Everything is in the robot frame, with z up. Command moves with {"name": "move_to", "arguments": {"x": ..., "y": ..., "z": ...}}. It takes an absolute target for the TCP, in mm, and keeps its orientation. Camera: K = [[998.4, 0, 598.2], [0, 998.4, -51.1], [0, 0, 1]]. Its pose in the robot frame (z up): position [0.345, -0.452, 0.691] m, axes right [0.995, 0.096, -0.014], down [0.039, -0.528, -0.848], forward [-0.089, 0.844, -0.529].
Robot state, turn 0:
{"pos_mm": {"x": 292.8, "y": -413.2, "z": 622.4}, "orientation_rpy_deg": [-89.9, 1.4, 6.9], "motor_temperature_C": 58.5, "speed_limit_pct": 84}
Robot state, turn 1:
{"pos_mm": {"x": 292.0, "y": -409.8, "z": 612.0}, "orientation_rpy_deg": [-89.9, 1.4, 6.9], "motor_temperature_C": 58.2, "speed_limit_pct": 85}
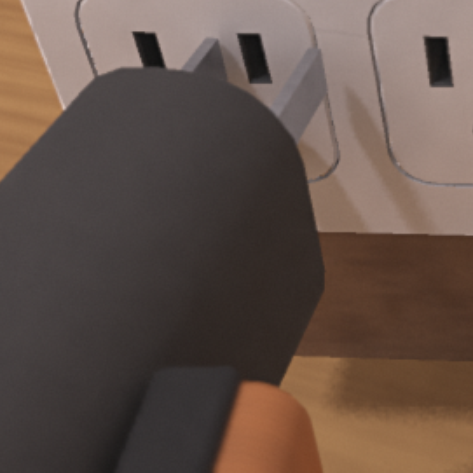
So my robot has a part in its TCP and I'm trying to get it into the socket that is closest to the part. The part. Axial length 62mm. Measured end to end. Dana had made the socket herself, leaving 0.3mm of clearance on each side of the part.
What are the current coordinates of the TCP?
{"x": 292.0, "y": -409.8, "z": 612.0}
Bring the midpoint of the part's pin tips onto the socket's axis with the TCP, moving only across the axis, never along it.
{"name": "move_to", "arguments": {"x": 283.8, "y": -410.2, "z": 611.8}}
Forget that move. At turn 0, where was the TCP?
{"x": 292.8, "y": -413.2, "z": 622.4}
